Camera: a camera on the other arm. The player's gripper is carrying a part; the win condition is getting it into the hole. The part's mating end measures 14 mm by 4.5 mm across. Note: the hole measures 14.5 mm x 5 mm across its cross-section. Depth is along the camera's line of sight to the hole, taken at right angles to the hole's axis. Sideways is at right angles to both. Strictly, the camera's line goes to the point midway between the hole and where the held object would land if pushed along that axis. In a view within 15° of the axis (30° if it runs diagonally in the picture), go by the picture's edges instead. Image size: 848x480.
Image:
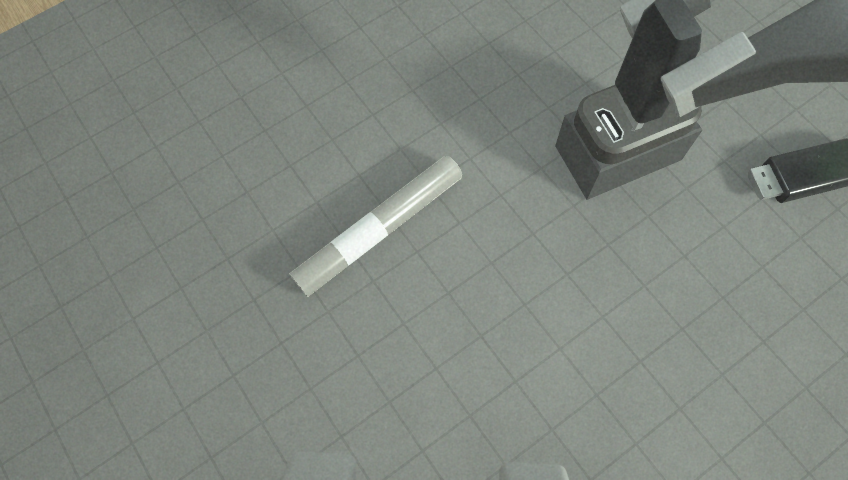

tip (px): [631, 112]
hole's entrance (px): [610, 124]
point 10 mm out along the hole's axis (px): [616, 110]
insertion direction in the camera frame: [0.03, 0.37, 0.93]
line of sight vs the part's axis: 35°
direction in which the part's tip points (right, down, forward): [0.03, 0.37, 0.93]

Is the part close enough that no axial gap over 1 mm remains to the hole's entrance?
no
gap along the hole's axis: 22.9 mm
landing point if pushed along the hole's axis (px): [616, 144]
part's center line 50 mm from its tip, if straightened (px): [677, 18]

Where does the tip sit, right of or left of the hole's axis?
right

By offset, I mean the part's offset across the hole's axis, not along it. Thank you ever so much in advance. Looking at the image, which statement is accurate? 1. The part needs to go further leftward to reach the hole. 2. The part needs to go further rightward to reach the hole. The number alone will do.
1

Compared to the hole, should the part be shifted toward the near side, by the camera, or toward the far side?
Toward the far side, 7.6 mm.

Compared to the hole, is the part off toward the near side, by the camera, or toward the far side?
Toward the near side, 7.6 mm.
